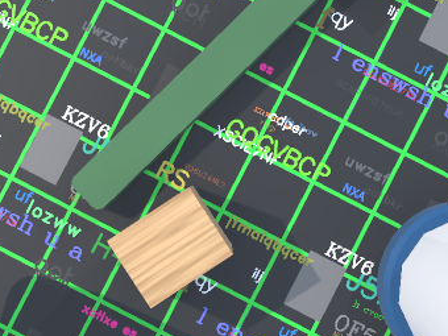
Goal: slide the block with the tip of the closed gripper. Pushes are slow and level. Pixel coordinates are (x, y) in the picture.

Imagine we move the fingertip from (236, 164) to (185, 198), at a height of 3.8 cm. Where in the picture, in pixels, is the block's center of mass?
(173, 243)

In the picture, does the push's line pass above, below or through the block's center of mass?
Above it

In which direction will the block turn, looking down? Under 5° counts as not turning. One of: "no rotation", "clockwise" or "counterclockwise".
counterclockwise
